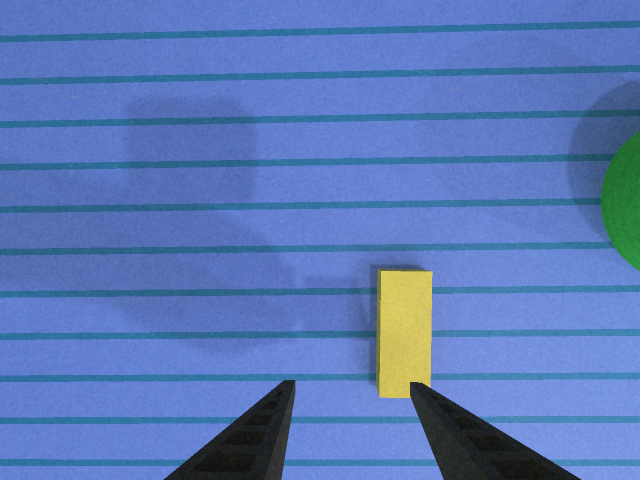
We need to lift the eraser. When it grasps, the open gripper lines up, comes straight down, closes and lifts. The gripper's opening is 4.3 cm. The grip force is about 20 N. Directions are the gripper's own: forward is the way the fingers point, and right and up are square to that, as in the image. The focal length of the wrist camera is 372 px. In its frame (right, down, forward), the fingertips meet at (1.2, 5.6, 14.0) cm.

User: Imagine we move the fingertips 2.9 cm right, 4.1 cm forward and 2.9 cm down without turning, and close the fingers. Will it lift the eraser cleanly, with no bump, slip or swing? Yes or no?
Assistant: No

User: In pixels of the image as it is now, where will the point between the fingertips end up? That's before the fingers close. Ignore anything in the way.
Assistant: (406, 412)

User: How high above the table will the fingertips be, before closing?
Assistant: 0.8 cm

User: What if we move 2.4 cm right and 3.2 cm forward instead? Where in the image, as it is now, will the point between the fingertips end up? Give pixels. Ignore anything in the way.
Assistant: (400, 360)

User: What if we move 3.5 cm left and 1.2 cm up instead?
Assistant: (261, 353)

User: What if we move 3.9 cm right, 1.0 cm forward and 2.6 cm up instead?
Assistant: (449, 313)
